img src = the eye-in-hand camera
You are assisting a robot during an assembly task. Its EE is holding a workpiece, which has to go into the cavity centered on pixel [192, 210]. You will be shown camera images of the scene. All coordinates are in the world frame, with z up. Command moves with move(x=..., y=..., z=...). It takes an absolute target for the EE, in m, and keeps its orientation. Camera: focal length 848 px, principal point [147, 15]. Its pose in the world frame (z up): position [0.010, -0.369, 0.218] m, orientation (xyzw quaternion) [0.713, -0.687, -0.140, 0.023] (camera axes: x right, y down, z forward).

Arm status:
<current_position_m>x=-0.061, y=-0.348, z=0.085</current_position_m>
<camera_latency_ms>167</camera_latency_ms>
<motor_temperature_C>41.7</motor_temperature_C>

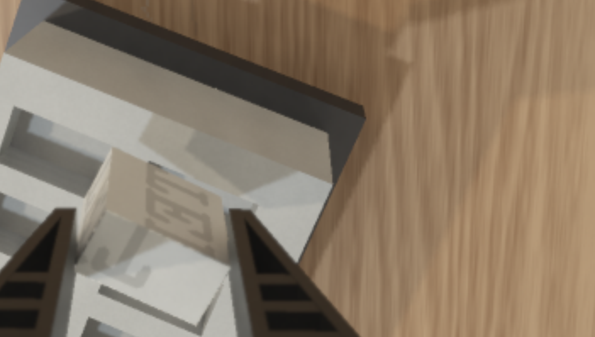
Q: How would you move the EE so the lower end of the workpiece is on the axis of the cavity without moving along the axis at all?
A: move(x=-0.070, y=-0.354, z=0.085)
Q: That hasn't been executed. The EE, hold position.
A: move(x=-0.061, y=-0.348, z=0.085)
